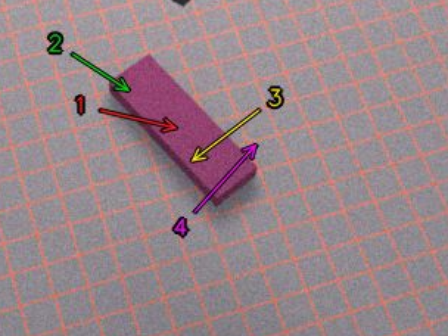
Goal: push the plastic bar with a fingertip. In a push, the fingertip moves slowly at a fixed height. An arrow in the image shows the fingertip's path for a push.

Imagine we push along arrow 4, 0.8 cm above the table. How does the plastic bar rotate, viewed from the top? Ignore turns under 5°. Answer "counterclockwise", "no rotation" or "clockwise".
counterclockwise
